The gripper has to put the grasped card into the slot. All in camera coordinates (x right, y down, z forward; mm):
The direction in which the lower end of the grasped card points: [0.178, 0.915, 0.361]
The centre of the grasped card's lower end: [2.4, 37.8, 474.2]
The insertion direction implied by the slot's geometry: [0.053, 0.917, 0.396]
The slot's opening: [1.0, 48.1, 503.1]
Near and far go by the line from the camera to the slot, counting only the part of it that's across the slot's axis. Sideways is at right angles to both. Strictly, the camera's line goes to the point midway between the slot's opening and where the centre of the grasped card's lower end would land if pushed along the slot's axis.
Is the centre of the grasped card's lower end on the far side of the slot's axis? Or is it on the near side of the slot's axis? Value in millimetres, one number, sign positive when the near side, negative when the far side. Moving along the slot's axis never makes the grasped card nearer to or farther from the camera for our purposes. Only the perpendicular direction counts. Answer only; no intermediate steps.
23
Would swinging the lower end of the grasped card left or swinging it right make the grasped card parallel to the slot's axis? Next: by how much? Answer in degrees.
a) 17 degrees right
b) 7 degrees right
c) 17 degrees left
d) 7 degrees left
d
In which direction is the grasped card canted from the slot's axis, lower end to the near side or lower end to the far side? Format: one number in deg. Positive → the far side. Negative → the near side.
-2
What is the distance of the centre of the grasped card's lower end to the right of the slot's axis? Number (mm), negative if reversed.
2
